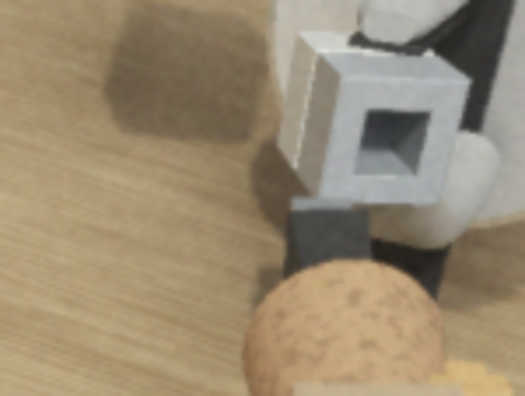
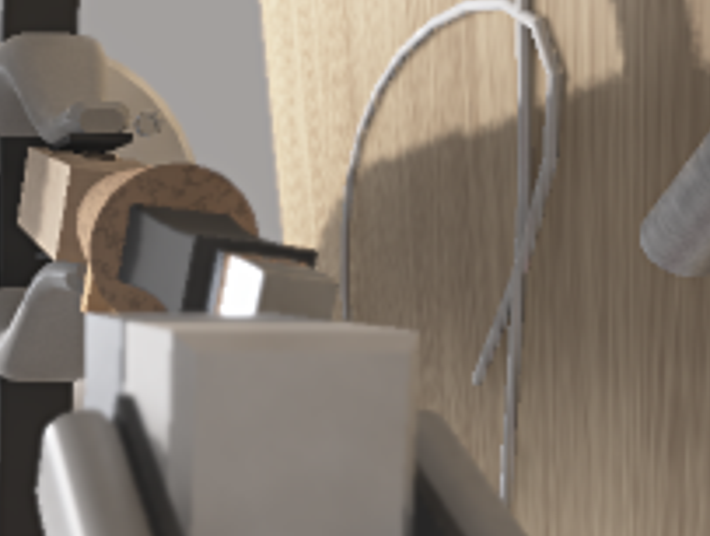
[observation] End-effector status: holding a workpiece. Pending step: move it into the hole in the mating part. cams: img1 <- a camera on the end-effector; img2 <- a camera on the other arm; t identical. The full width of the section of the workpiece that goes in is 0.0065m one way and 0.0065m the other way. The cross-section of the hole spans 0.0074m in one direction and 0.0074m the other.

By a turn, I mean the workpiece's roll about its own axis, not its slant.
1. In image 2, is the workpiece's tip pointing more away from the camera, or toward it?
Toward

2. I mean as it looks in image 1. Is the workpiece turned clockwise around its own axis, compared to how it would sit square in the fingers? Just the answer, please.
No

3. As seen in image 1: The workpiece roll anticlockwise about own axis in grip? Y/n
Yes
